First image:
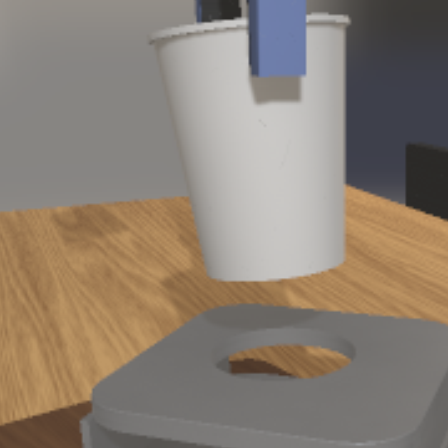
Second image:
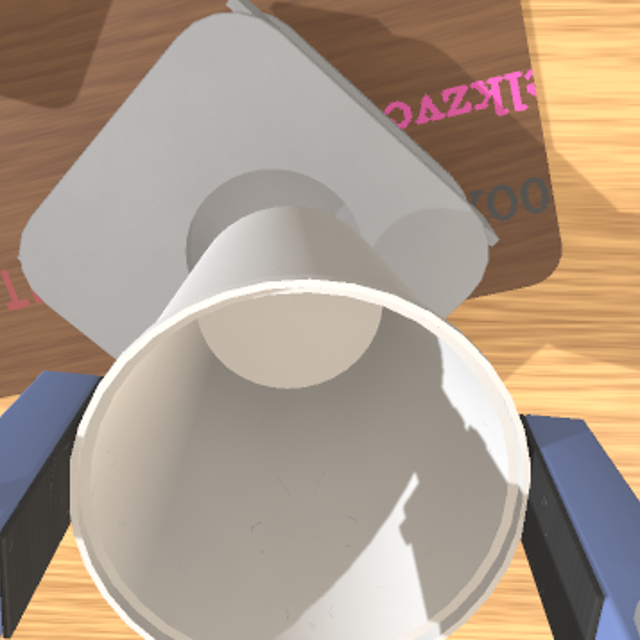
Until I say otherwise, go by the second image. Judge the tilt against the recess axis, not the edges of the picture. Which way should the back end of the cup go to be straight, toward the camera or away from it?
Away from the camera, by 4°.
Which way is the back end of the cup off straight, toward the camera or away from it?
Toward the camera, by 4°.
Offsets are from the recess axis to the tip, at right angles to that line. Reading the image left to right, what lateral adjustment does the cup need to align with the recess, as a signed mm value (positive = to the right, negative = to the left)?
-6 mm
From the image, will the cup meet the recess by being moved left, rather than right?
Yes
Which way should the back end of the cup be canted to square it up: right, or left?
It should be canted left.
